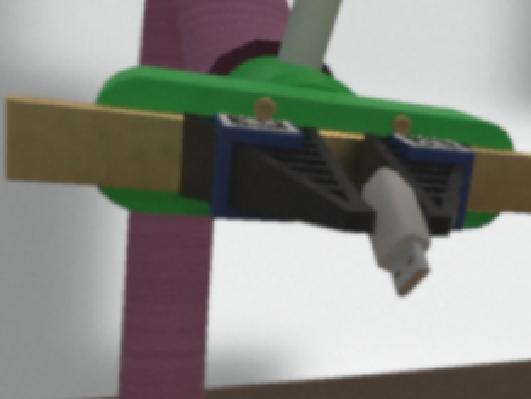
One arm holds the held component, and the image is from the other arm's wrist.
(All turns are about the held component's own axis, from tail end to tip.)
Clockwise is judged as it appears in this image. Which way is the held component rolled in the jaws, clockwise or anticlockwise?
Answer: Clockwise
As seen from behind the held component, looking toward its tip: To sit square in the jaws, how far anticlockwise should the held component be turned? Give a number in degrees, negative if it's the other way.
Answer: -24
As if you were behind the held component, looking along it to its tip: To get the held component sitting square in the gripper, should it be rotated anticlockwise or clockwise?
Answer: Clockwise
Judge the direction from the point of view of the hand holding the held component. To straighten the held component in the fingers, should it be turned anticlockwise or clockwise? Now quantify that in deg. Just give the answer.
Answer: 24° clockwise
